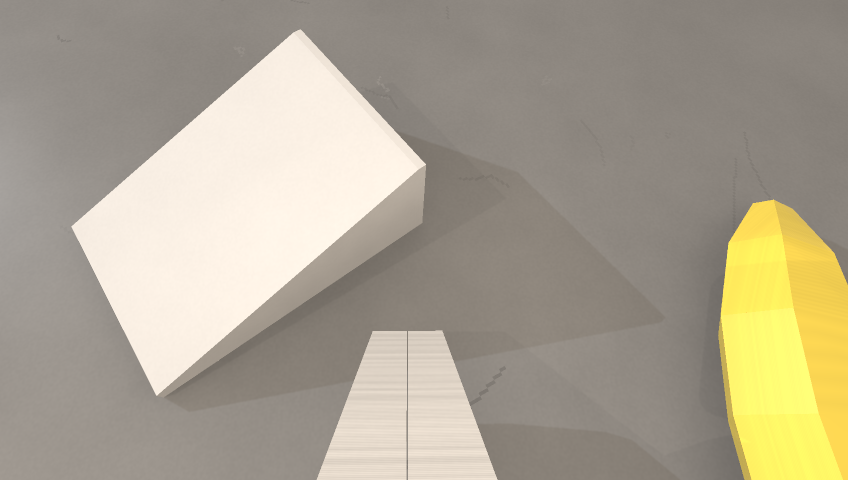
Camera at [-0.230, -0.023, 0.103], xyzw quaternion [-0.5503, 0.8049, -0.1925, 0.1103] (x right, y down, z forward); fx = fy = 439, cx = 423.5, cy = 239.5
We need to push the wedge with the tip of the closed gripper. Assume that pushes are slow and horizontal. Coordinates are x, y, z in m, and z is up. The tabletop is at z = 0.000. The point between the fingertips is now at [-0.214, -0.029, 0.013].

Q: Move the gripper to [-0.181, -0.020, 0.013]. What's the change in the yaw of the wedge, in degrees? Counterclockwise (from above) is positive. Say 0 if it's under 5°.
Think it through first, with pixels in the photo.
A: The push goes from [407, 357] to [315, 234].
In the photo, it goes mostly up.
The center of mass is at [277, 189]. Projected to the push's height, it's at [273, 182].
The push's line passes through the center of mass.
Pushing up, through the center of mass, slides it with almost no turn.
Answer: 0

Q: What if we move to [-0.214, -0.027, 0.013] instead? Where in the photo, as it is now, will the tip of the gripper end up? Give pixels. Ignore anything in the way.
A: [395, 362]
